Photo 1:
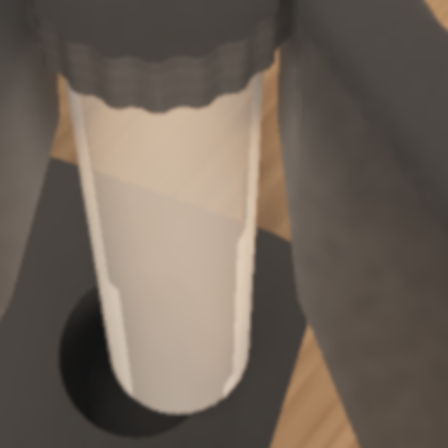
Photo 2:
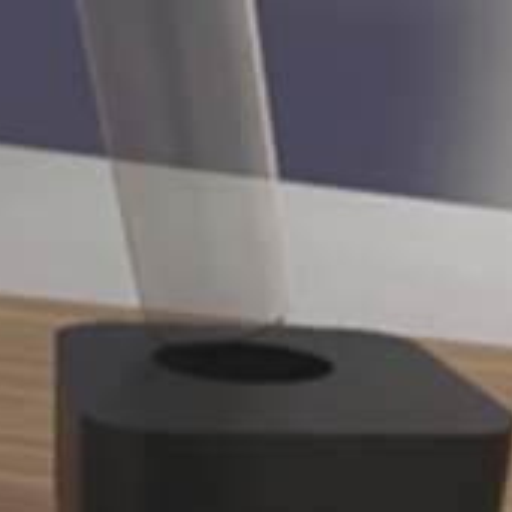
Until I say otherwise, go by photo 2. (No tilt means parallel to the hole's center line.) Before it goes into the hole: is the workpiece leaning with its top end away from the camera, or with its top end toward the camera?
toward
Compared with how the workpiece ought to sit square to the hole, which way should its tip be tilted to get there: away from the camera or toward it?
Toward it
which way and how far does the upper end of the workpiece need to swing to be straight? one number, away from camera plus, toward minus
+7°
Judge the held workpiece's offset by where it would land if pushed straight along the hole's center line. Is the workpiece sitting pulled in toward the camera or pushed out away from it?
Pushed out away from the camera, 4.4 mm.
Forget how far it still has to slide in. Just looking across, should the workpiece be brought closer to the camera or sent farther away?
closer
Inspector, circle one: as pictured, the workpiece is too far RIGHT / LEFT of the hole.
Left
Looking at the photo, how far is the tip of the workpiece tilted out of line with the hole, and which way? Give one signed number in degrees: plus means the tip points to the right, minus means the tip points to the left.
13°
